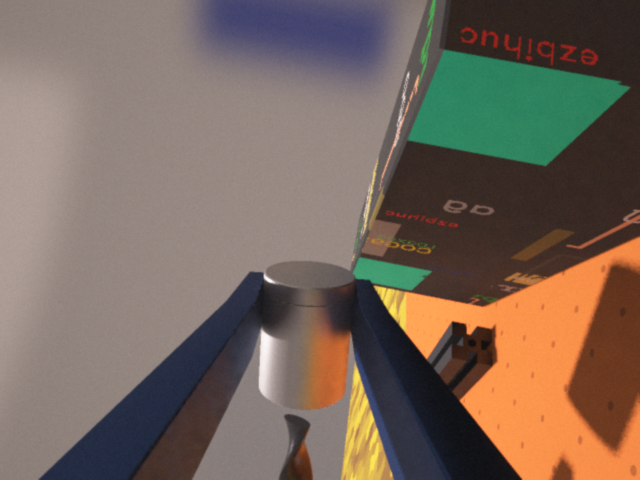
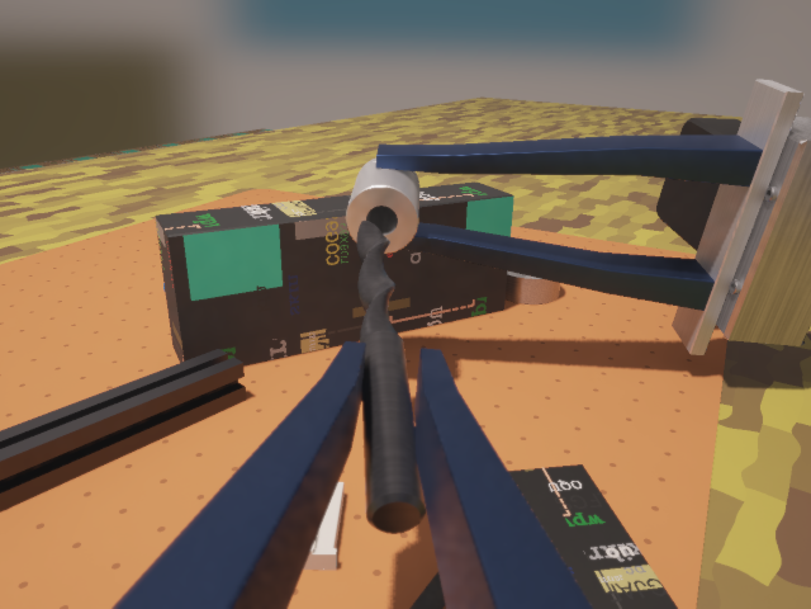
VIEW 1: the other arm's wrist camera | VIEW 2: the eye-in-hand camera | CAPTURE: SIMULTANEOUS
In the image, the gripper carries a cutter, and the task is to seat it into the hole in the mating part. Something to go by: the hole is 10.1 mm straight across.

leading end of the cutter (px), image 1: x=296, y=420
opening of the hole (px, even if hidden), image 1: x=302, y=386
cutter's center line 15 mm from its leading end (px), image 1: x=295, y=471
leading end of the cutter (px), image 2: x=372, y=232
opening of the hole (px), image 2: x=381, y=220
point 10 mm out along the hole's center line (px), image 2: x=379, y=233
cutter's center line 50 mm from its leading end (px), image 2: x=380, y=327
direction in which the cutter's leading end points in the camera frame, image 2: [-0.08, -0.54, 0.84]
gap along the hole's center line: 12 mm
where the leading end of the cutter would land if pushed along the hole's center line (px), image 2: x=375, y=217
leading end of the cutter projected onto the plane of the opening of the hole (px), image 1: x=299, y=382
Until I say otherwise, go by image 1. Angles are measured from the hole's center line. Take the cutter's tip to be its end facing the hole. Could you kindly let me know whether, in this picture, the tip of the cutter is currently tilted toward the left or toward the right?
The tip is tilted toward the left.
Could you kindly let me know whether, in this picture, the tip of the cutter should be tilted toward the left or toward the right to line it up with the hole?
The tip should be tilted toward the right.
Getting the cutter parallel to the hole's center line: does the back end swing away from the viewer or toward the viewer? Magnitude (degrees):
away, 7°
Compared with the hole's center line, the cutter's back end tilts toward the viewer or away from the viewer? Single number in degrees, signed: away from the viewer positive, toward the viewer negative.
-7
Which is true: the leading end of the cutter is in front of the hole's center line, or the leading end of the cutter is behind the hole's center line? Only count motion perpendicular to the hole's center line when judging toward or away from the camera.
behind
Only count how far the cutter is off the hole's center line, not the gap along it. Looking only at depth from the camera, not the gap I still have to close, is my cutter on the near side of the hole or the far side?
It's on the far side.
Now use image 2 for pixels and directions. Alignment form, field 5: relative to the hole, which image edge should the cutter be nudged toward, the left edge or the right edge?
Right edge
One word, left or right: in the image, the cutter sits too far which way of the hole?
left
